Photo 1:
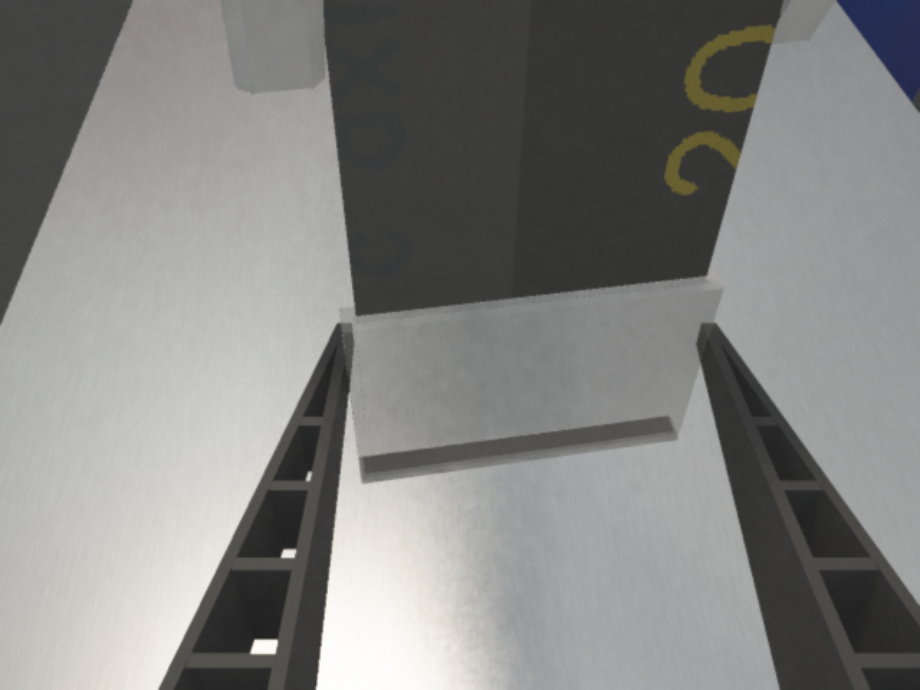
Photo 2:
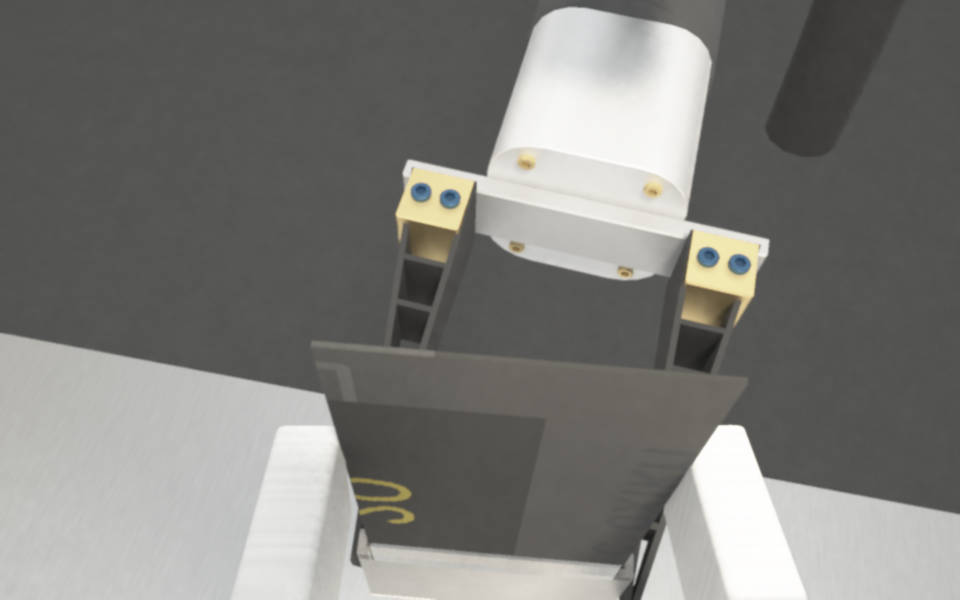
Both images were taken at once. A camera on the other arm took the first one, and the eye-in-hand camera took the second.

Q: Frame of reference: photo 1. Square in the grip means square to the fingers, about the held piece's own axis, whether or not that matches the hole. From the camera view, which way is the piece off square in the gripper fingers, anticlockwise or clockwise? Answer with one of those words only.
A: clockwise
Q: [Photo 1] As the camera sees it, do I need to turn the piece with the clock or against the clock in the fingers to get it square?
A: against
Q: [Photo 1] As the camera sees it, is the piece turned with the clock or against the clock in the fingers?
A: with
